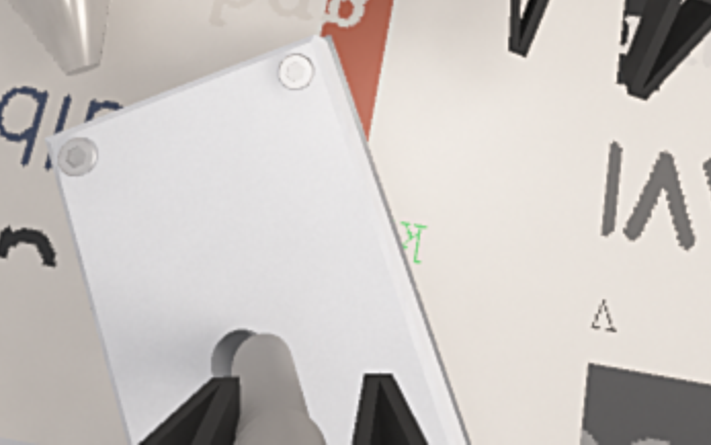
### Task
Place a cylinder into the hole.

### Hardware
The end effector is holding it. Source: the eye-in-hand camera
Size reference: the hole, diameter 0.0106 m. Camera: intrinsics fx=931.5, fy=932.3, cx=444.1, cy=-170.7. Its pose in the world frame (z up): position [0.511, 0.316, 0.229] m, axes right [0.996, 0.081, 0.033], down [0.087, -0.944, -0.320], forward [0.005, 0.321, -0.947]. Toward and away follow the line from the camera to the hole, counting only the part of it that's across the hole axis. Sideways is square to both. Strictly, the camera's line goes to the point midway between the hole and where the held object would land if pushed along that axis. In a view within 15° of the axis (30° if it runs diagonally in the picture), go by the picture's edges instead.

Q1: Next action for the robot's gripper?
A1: Swing the cylinder's rear end 8 degrees left and 6 degrees farther from the camera, pivoting on its tip. Shift the cylinder 4 mm left and 3 mm farther from the camera. Then push it straight in.

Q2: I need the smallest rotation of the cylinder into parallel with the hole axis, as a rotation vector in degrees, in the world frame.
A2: [3, -9, -1]

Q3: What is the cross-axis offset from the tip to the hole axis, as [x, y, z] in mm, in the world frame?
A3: [-4.6, -1.5, 0.0]

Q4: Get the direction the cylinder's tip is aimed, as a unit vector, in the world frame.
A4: [-0.19, 0.02, -0.98]

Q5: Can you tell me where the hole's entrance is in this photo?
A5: (240,361)

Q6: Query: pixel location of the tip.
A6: (262,366)

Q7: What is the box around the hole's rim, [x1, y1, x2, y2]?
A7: [210, 329, 270, 394]

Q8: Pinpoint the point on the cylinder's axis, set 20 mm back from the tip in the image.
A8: (268,400)

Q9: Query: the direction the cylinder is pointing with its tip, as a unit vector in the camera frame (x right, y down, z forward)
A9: [-0.22, 0.28, 0.93]

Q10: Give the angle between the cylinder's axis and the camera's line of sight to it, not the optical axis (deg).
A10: 13

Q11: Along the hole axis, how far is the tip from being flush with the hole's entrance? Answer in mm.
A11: 7 mm

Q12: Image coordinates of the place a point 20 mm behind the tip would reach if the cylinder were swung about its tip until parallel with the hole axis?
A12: (245,406)

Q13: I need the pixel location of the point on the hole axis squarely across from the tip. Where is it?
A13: (234,374)

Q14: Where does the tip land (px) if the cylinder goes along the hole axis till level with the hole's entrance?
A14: (267,354)
